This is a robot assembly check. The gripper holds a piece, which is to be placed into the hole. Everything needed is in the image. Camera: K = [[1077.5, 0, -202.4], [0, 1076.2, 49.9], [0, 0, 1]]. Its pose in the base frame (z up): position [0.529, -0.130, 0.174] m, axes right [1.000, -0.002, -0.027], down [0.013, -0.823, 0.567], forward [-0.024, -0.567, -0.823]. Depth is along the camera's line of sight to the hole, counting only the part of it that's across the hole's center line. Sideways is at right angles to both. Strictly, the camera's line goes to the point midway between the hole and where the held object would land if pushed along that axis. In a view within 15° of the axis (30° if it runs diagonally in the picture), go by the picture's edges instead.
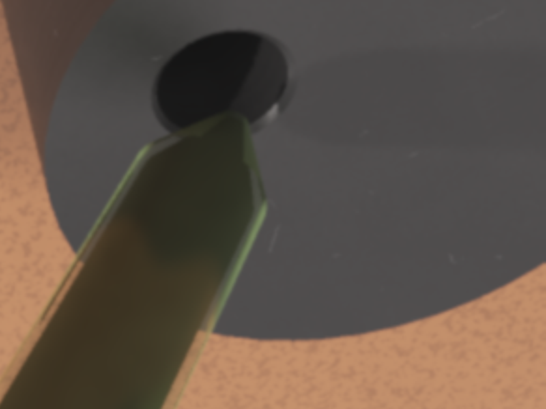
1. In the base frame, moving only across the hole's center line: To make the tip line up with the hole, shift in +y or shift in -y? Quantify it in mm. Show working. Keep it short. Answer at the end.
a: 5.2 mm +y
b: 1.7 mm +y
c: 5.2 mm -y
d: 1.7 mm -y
Move right ≈ 0.9 mm, along [0.85, 0.52, 0.00]
Move away from the camera ≈ -1.4 mm, along [0.52, -0.85, 0.00]
y: 0.9 × 0.52 + -1.4 × -0.85 = 1.7 mm
Answer: b

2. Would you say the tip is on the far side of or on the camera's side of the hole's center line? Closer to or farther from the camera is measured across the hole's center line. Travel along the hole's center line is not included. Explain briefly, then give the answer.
Tip at (233, 123), hole at (223, 88)
Gap along the axis ≈ 5.6 mm
Pushed straight in, it lands at (220, 98)
Its miss has a component of 7.7 px away from the camera
Scale that way ≈ 5.59 px/mm
Offset = 7.7 / 5.59 = 1.4 mm
Answer: Far side

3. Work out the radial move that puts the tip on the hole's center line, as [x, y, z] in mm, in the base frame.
[0.1, 1.7, 0.0]

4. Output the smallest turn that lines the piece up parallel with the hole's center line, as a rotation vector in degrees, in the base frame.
[-4, 33, 0]

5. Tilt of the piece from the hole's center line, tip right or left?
Right

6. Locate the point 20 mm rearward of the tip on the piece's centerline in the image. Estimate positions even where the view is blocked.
(183, 215)

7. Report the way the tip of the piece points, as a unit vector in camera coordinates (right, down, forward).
[0.56, -0.52, 0.65]

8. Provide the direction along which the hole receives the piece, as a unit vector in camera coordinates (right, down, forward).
[0.03, -0.57, 0.82]

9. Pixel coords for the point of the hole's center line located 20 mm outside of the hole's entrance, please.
(272, 186)

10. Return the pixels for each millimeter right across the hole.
7.7

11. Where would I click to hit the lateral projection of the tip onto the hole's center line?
(236, 113)

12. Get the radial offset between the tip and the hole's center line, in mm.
1.7
